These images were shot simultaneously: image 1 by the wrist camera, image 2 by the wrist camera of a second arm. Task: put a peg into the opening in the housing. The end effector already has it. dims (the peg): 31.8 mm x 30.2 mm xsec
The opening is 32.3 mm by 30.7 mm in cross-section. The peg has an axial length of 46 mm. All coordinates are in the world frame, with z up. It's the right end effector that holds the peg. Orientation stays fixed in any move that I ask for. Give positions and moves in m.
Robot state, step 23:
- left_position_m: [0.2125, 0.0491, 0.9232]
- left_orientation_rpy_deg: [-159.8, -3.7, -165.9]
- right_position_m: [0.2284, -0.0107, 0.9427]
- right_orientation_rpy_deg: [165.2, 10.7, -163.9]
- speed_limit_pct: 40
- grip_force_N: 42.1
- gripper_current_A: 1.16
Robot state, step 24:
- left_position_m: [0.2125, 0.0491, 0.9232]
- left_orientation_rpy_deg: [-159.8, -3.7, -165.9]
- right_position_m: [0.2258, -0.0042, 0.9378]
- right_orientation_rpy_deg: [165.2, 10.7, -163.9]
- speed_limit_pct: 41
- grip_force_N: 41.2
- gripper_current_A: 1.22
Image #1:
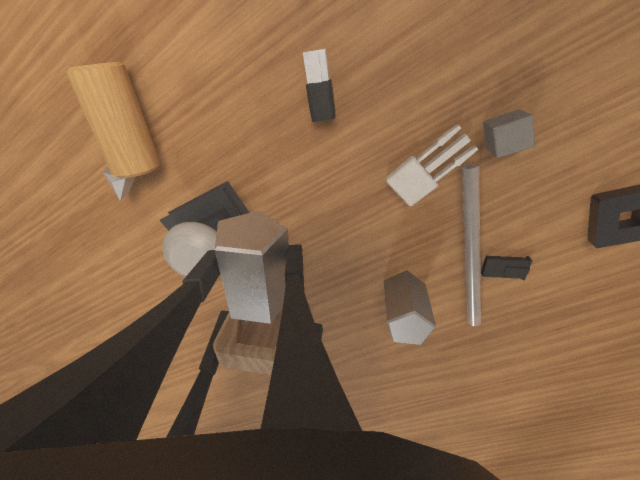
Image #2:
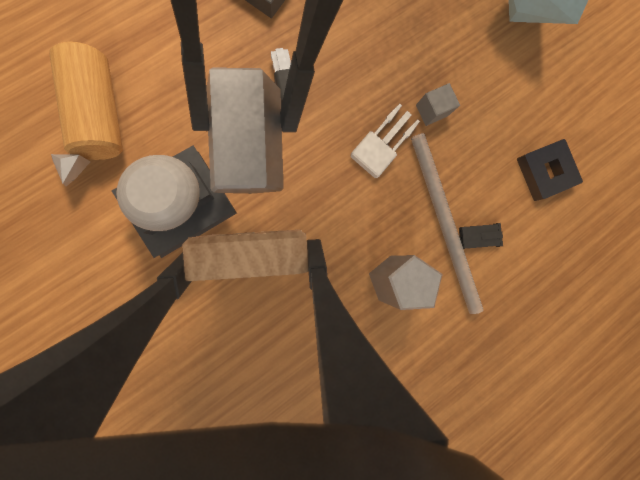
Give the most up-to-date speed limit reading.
41%
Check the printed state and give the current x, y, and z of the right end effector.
[0.2258, -0.0042, 0.9378]
